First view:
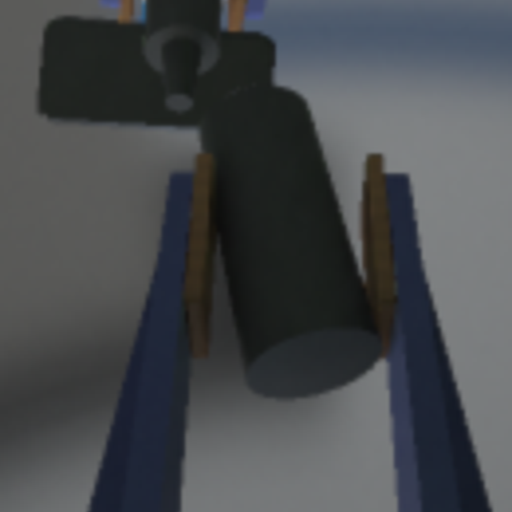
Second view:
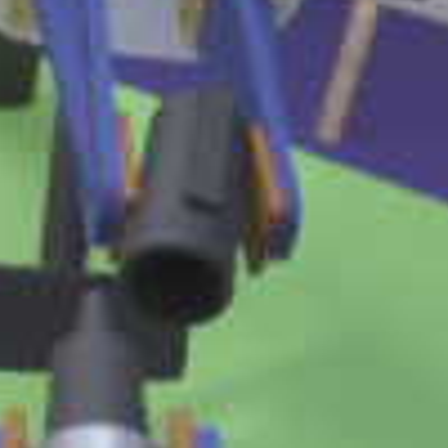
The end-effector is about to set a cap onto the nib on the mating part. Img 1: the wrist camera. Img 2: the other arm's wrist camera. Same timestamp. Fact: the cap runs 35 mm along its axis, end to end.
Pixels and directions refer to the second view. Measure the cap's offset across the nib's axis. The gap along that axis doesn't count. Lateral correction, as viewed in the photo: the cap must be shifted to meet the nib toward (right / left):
Left
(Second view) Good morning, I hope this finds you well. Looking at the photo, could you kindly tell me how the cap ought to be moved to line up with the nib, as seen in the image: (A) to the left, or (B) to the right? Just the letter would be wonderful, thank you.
A
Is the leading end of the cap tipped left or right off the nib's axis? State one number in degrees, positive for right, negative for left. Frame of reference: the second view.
-9
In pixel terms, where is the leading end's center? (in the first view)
(254, 122)
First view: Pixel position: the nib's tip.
(179, 102)
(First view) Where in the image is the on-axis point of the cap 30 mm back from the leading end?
(304, 321)
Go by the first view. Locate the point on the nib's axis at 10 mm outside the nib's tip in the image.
(176, 160)
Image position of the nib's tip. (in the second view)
(95, 301)
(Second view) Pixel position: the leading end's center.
(174, 288)
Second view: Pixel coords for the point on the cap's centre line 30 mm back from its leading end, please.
(195, 152)
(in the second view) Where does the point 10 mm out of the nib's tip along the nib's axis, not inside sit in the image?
(95, 247)
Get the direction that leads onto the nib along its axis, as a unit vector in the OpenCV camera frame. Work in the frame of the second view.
[0.00, 0.67, -0.74]
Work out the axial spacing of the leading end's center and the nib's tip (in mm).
3.9 mm
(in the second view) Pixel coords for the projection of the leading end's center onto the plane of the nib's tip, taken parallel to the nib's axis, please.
(176, 309)
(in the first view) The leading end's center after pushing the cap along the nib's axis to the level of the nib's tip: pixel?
(253, 100)
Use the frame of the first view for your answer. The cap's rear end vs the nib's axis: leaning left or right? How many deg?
right, 10 degrees
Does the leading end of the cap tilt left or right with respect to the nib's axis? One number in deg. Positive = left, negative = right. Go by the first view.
+10
